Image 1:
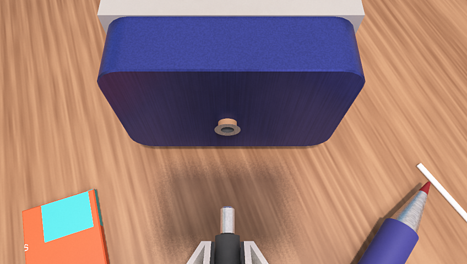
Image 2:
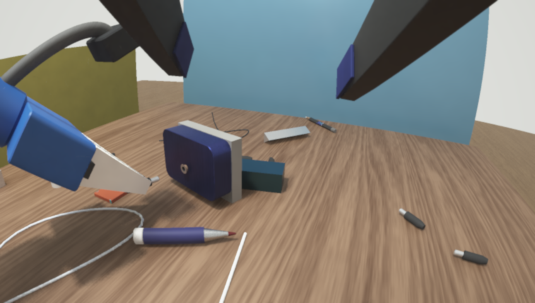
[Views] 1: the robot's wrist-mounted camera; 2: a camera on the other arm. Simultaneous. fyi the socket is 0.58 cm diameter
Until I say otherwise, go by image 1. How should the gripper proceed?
It's lined up and straight, so guide it straight in.
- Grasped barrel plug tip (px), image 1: (227, 207)
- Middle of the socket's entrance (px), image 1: (227, 129)
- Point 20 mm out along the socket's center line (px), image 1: (227, 173)
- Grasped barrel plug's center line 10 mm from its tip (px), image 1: (227, 233)
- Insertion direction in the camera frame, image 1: [0.00, -0.90, 0.44]
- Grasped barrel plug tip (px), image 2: (158, 178)
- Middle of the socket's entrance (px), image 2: (183, 168)
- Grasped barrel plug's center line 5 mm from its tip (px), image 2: (154, 179)
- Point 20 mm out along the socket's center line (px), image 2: (169, 174)
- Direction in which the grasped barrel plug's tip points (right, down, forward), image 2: [0.64, -0.26, 0.72]
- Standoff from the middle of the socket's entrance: 34.2 mm
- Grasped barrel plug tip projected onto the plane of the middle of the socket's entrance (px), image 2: (183, 168)
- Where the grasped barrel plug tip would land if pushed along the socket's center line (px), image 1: (227, 129)
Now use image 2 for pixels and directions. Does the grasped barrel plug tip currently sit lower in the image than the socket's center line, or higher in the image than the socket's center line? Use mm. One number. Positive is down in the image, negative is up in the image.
0.0
